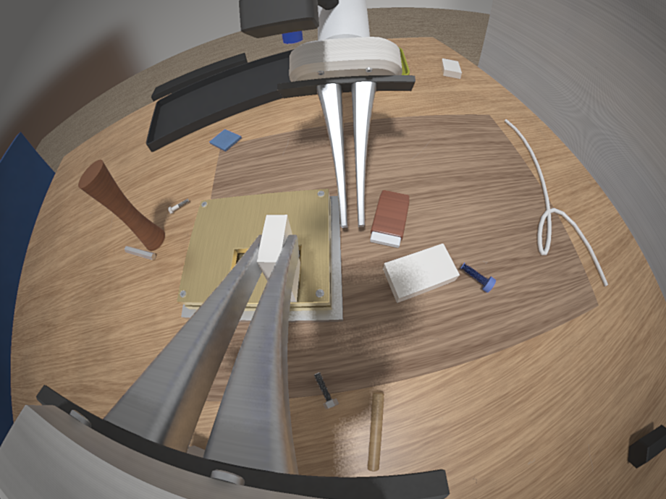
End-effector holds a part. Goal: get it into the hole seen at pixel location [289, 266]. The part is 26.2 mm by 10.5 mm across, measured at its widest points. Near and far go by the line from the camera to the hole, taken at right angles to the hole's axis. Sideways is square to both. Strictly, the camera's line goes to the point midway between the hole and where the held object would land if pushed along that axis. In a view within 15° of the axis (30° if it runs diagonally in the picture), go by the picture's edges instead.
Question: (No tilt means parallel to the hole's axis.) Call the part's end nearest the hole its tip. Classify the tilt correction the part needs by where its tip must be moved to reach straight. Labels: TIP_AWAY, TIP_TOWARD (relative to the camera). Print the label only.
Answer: TIP_AWAY

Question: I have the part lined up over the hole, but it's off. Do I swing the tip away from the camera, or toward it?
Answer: Away from the camera.

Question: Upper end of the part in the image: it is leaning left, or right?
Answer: right

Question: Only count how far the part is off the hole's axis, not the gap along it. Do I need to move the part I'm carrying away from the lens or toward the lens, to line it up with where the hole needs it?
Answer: I need to move it away from the lens.
